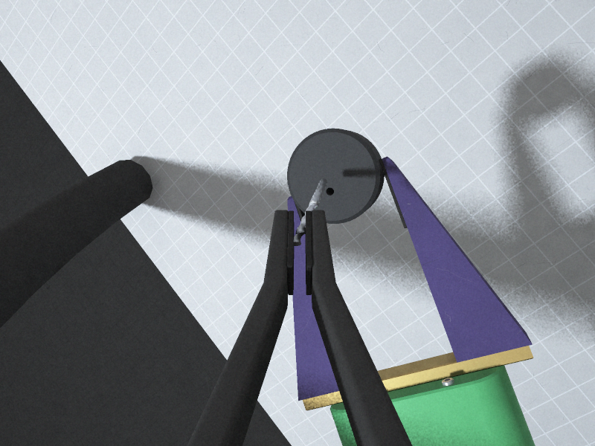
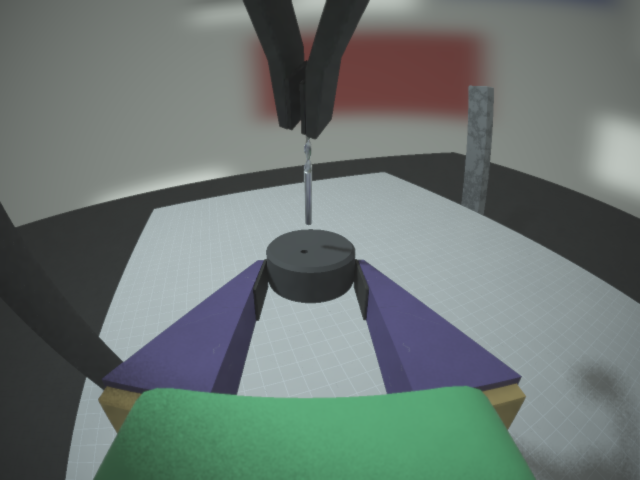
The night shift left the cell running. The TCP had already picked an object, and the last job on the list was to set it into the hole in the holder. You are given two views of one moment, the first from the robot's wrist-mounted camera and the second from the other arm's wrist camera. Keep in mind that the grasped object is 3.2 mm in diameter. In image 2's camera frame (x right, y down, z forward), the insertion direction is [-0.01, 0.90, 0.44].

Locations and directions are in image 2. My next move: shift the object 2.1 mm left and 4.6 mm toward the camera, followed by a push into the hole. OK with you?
No. Swing the object's tail end 15° away from the camera, pivoting on its leading end. Then make that move, and guide it straight in.
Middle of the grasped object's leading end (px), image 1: [323, 181]
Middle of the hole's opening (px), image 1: [330, 191]
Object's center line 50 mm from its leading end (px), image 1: [301, 230]
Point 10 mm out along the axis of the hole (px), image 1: [324, 193]
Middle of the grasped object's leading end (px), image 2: [308, 223]
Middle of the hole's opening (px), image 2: [304, 251]
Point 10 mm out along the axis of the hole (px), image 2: [304, 231]
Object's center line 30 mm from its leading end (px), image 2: [308, 164]
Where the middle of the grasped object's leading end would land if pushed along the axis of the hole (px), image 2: [308, 246]
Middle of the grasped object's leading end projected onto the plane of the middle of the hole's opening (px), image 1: [330, 180]
